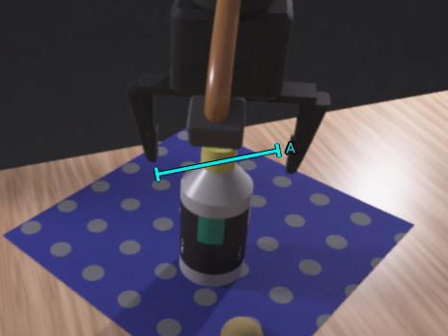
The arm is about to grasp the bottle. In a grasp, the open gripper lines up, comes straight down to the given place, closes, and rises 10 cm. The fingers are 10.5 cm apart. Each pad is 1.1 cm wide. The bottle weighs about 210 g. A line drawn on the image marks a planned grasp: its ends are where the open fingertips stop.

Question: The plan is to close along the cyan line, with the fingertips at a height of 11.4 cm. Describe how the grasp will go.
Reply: It's held firmly, and lifts cleanly.
